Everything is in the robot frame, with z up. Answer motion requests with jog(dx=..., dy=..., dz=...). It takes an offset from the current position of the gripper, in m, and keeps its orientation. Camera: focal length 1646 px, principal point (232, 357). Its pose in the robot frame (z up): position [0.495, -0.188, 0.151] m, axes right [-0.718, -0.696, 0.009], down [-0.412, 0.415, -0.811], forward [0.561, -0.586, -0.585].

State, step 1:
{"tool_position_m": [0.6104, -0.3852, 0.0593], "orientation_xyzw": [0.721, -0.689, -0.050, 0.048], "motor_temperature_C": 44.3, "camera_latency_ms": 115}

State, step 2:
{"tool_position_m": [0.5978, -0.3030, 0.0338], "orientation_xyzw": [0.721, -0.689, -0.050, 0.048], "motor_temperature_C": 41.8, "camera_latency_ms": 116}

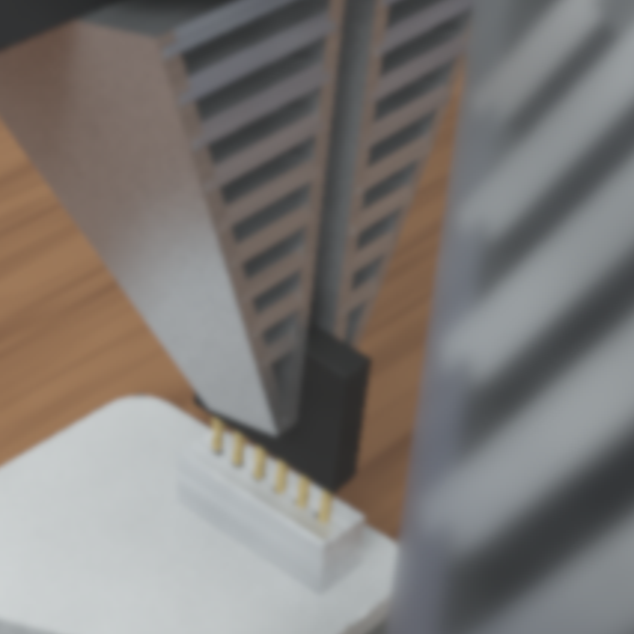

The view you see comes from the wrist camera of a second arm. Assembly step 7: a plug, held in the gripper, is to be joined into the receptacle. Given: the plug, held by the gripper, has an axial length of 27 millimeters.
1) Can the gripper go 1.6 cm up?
jog(dx=0.0000, dy=0.0000, dz=0.0160)
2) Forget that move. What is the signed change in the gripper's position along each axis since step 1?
[-0.0126, 0.0822, -0.0255]
